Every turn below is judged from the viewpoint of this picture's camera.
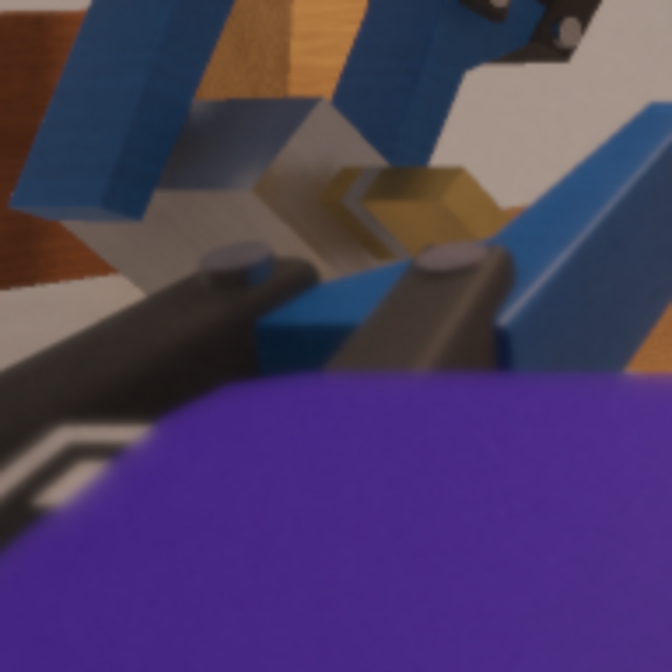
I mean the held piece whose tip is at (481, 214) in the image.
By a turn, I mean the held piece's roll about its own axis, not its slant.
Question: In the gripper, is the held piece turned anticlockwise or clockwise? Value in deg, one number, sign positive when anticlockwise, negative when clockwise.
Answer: -19
